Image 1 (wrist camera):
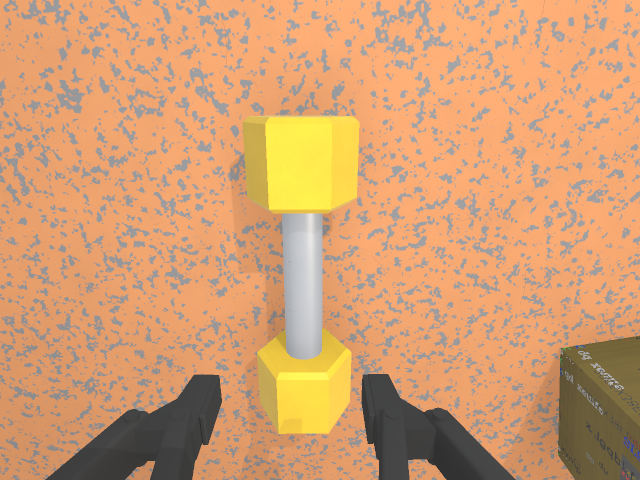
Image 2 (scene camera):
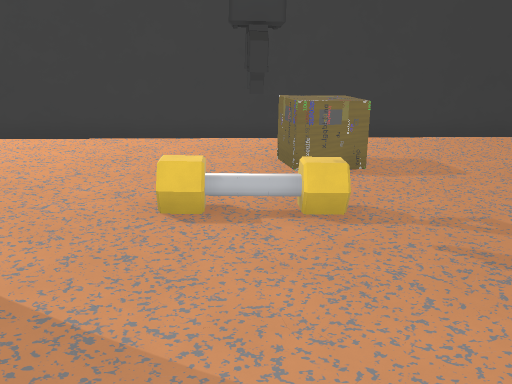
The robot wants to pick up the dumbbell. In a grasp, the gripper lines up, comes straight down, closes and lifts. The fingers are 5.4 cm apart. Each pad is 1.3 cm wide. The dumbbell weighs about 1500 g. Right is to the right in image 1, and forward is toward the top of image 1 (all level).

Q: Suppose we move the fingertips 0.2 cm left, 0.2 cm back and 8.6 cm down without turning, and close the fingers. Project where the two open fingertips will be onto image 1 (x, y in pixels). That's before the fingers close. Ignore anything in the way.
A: (252, 291) and (342, 290)

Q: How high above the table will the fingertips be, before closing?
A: 3.8 cm

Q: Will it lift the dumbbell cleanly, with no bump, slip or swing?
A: No
